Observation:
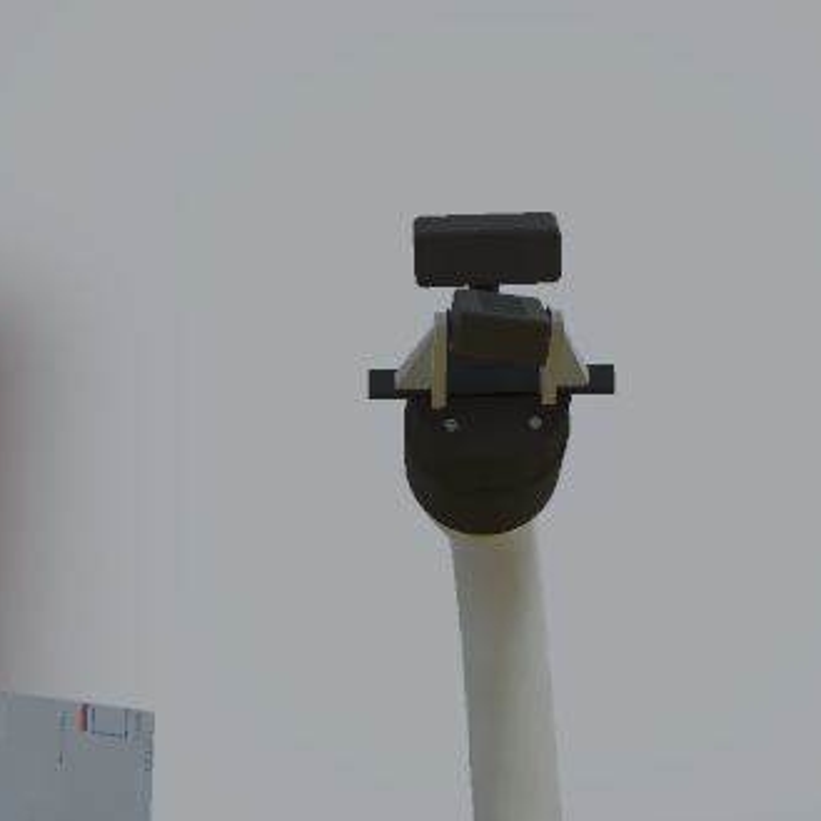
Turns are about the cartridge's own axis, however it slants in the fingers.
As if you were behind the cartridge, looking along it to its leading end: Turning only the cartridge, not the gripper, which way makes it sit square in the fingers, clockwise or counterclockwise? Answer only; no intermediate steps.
clockwise

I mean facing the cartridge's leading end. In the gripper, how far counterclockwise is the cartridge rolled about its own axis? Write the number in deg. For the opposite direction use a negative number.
-9
